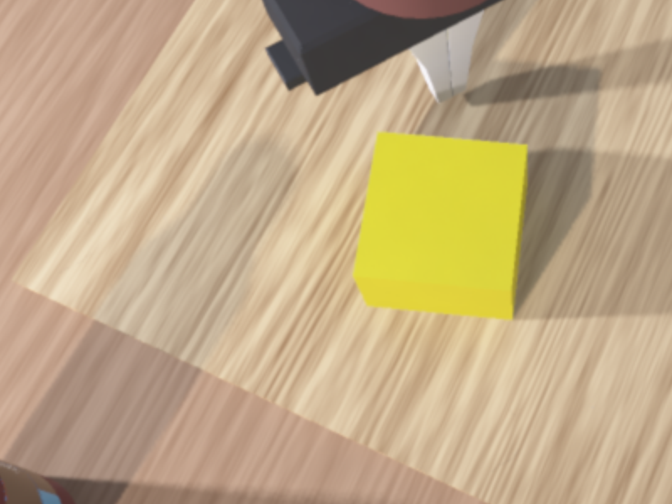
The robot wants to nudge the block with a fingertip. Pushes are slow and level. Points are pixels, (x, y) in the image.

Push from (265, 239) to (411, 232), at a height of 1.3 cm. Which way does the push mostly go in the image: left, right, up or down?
right

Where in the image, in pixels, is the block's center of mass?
(445, 226)

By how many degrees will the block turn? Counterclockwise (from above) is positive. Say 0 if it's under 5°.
0
